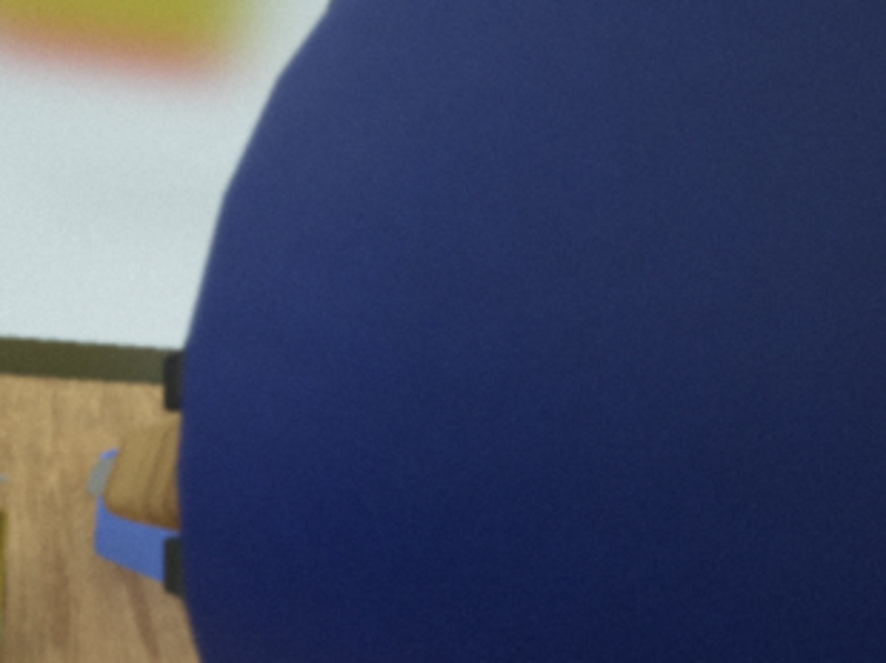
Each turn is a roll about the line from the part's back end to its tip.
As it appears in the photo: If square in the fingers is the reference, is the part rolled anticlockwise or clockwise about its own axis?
clockwise
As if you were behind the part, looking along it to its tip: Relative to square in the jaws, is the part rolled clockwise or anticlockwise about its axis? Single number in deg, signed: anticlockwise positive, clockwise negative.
-19.7
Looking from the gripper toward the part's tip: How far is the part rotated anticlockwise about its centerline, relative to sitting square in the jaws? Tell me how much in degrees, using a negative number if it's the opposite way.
-19.7
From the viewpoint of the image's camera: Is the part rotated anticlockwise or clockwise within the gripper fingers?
clockwise
